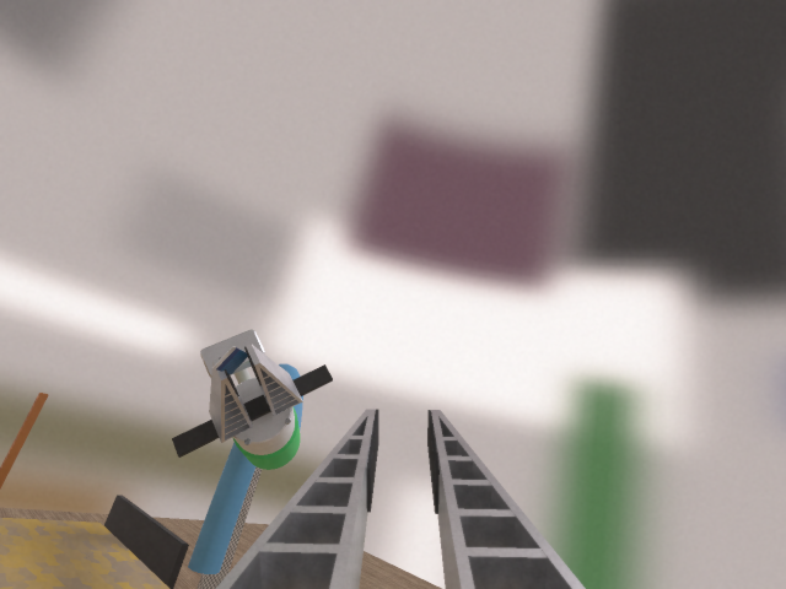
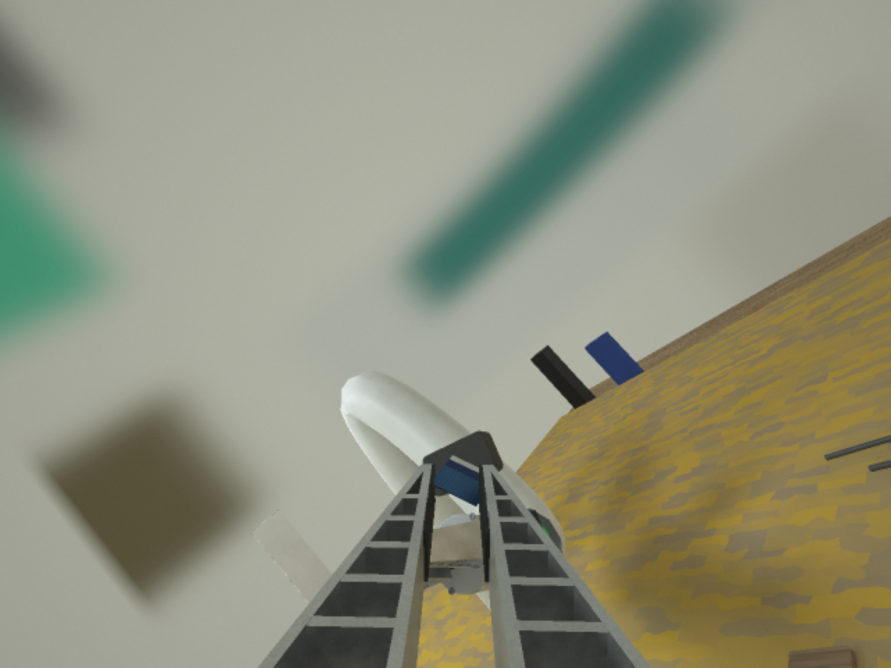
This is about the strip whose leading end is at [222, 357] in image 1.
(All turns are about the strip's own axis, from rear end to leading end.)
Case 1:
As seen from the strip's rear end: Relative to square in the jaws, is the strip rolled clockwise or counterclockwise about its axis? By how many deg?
clockwise, 20°
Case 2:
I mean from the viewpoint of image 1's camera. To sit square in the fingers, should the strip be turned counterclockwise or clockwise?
clockwise
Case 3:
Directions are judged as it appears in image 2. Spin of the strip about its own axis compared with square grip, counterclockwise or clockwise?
clockwise
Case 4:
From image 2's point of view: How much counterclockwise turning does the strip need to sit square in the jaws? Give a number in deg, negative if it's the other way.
20
